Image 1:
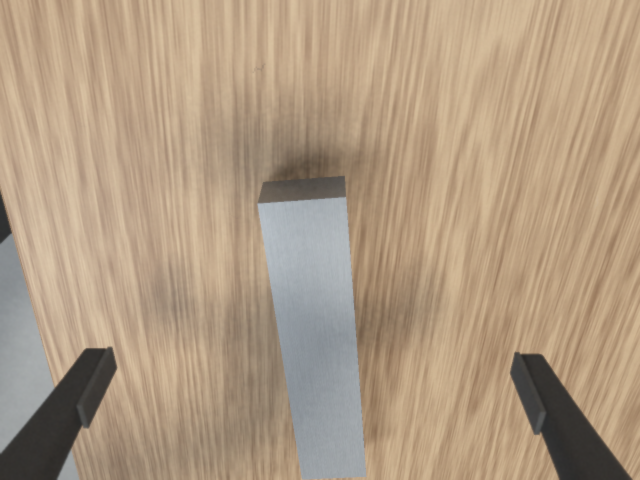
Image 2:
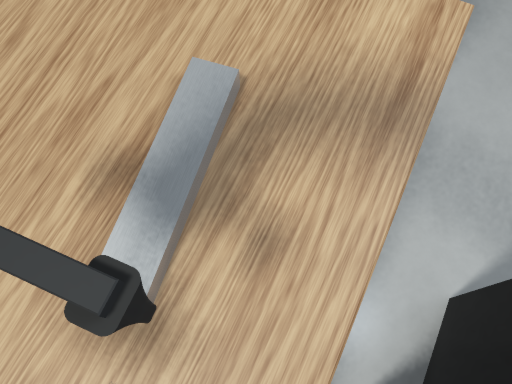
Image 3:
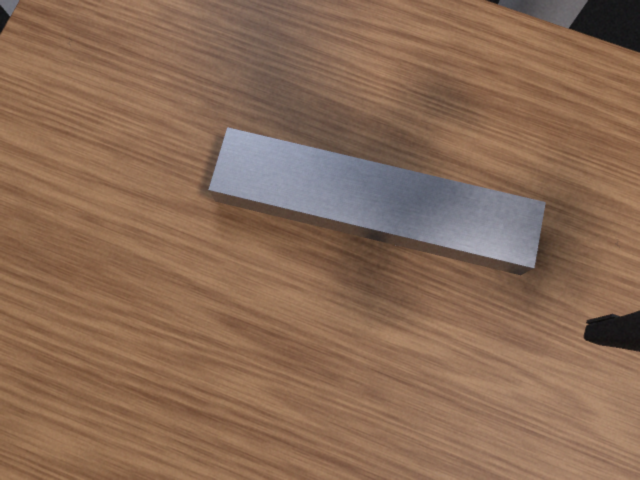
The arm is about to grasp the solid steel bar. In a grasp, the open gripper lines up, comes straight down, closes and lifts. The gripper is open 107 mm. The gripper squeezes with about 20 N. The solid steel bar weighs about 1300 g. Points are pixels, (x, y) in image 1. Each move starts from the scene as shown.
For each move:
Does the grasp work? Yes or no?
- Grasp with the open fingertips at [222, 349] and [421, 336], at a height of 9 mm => Yes
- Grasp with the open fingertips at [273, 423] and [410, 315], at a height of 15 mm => No
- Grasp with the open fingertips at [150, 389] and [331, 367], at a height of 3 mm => No
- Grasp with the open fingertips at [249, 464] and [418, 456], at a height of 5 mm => No
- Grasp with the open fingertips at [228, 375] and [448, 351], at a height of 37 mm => No
